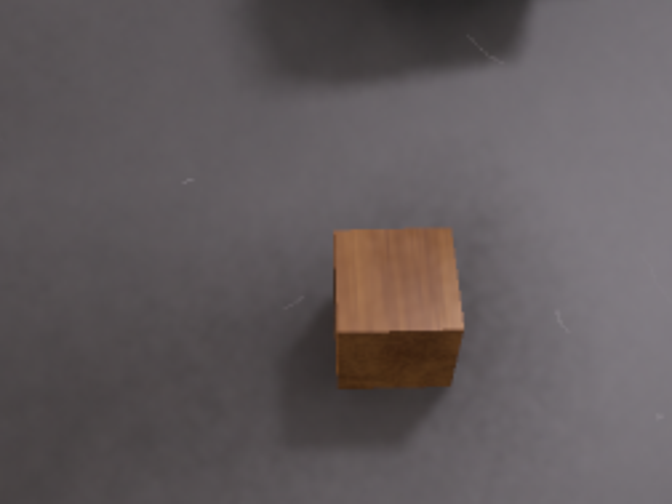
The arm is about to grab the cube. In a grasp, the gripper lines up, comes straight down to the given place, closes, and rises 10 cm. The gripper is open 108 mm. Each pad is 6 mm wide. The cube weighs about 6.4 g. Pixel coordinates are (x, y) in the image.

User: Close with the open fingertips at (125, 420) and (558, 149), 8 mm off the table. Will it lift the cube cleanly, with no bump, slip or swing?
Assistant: No.
